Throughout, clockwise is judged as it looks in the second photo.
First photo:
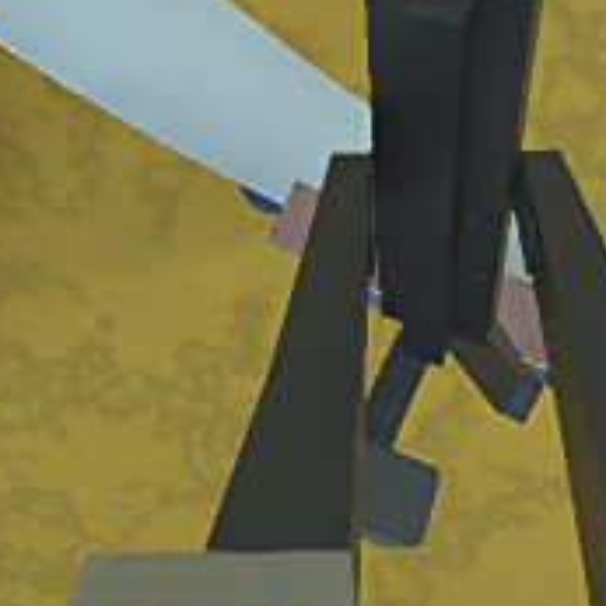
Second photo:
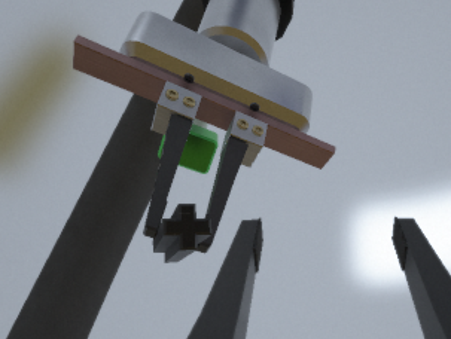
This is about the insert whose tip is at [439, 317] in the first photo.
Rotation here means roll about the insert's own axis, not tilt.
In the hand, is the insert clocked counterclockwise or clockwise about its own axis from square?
Counterclockwise

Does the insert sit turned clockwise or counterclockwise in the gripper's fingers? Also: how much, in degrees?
19 degrees counterclockwise
